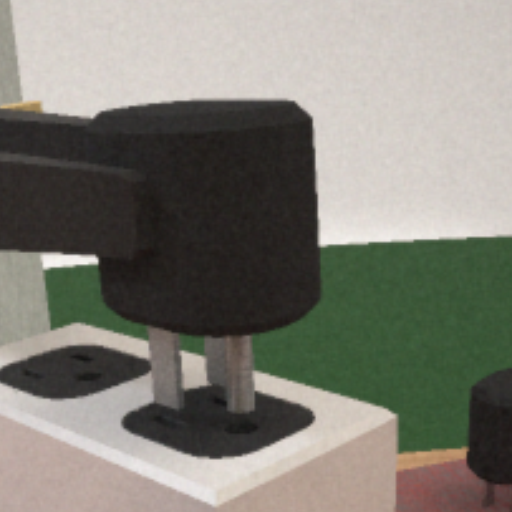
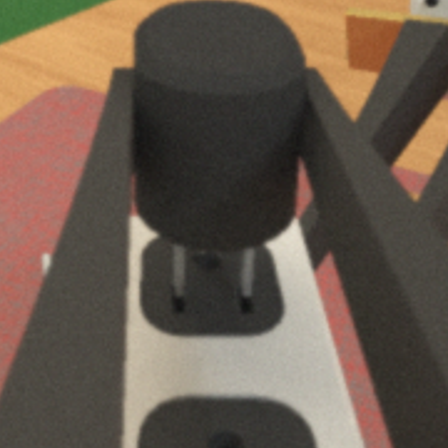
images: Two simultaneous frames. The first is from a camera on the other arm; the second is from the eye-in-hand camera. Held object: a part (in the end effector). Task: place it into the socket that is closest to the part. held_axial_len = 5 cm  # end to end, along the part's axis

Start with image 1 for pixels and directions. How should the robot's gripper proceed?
It's lined up and straight, so guide it straight in.
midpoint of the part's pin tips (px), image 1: (216, 402)
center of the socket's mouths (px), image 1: (217, 418)
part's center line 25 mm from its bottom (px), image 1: (207, 260)
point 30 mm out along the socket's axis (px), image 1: (205, 247)
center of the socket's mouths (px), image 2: (209, 279)
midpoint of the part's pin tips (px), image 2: (209, 267)
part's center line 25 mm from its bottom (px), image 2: (213, 156)
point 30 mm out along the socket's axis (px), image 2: (213, 147)
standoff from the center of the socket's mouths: 2.9 mm
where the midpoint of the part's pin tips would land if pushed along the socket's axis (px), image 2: (209, 279)
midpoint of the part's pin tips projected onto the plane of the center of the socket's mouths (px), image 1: (217, 418)
